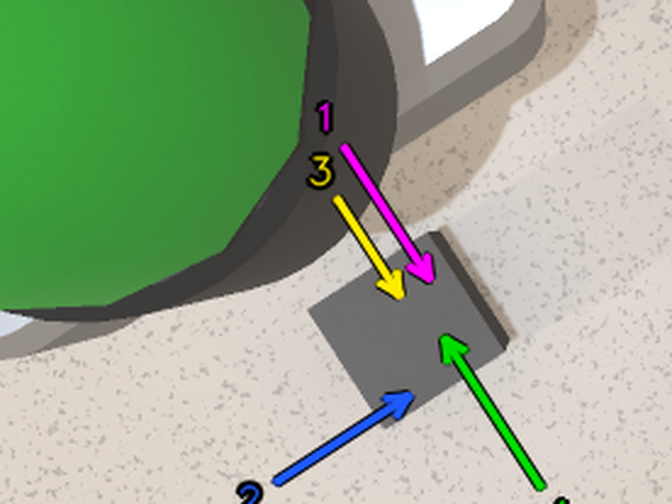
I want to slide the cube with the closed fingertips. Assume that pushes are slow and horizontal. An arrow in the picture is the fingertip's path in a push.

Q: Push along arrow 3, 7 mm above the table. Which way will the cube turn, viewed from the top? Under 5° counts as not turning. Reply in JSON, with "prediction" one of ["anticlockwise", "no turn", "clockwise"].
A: {"prediction": "no turn"}
